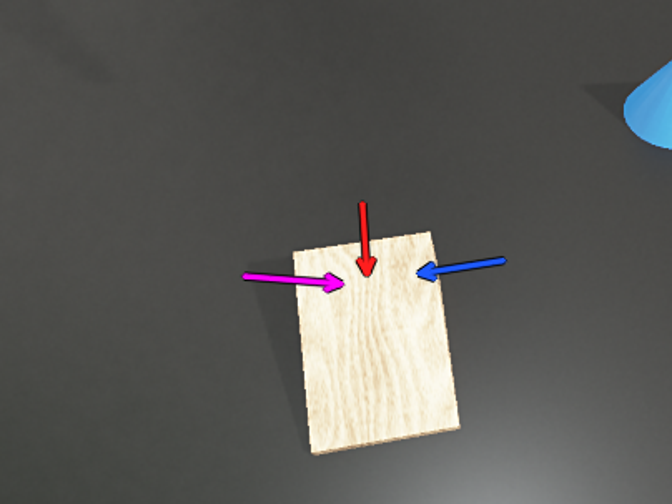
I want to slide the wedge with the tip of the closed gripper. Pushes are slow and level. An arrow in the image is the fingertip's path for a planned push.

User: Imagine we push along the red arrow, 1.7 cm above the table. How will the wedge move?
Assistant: It slides along with almost no turn.
